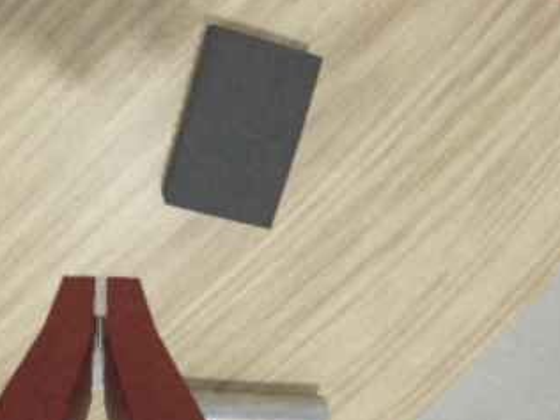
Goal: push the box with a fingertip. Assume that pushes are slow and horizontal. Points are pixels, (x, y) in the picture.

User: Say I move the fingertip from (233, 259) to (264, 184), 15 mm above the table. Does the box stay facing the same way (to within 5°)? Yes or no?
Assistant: No
